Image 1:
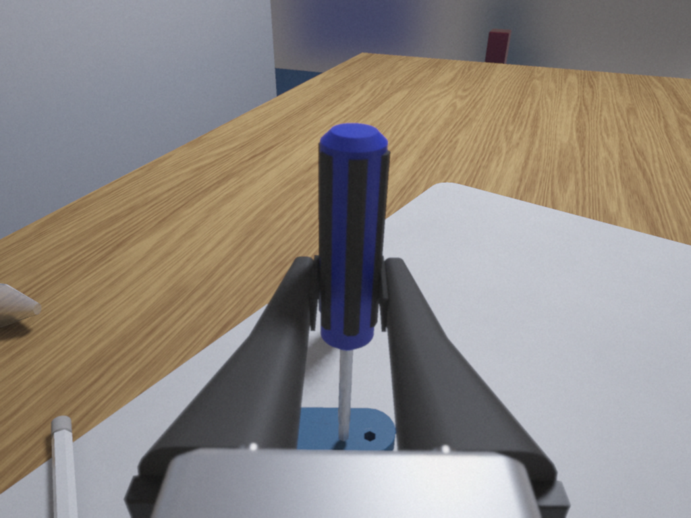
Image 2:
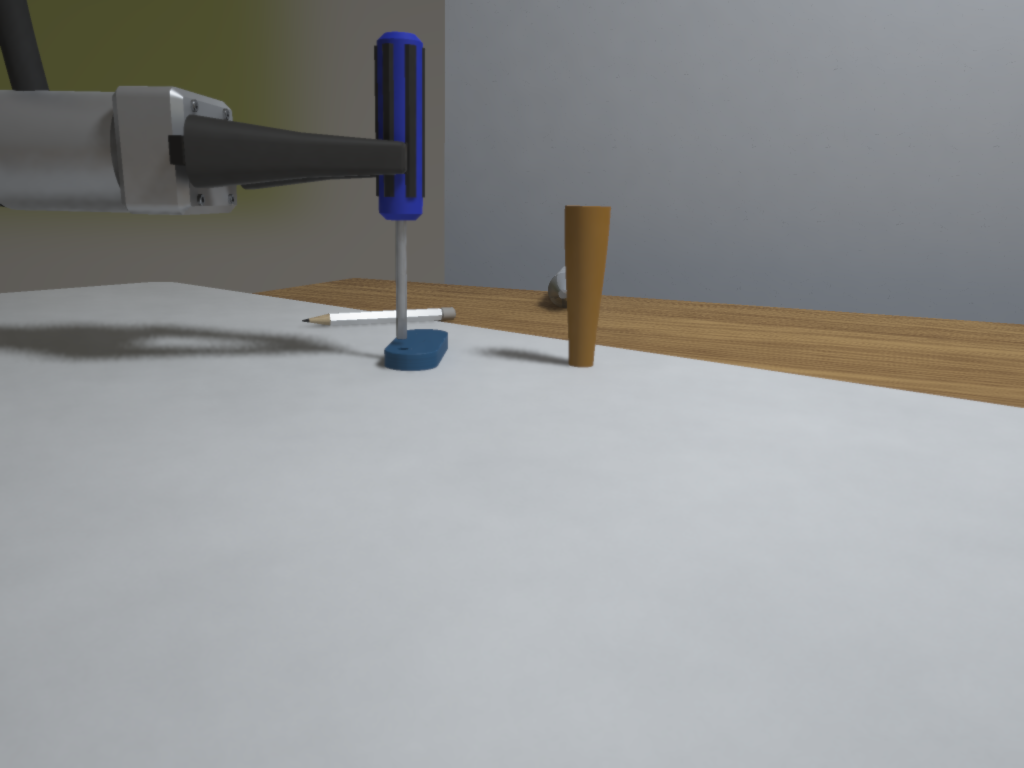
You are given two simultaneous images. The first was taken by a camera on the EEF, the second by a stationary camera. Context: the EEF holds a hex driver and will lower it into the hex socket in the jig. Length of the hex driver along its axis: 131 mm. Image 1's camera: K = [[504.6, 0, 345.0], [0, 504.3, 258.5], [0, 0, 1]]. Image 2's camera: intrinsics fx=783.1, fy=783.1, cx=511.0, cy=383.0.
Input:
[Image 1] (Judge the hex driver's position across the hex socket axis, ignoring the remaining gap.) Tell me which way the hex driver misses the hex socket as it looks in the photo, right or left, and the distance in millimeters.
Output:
Left, 11.1 millimeters
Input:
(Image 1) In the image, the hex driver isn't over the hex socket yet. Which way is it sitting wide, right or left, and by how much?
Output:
Left, 11.1 mm
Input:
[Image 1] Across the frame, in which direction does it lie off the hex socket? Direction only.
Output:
left
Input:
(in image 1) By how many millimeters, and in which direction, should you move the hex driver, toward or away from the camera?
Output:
2.8 mm away from the camera
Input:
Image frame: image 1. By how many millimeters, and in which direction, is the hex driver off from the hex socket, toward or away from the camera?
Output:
2.8 mm toward the camera
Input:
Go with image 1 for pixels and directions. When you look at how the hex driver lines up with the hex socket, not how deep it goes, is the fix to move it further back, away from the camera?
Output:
Yes
